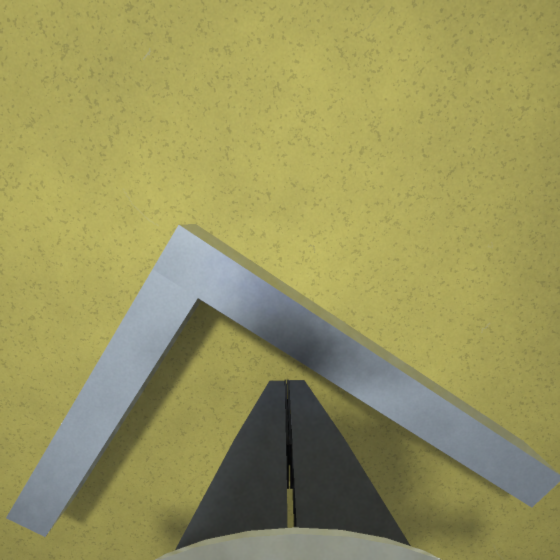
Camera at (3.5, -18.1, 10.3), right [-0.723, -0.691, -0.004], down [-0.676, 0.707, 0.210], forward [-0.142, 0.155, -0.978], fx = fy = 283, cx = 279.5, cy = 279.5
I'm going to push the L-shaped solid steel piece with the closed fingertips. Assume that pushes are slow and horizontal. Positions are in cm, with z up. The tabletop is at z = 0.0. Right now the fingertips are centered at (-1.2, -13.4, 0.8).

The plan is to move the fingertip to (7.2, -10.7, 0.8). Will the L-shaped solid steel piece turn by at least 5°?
No

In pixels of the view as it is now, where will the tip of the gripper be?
(59, 300)

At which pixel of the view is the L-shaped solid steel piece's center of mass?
(256, 383)
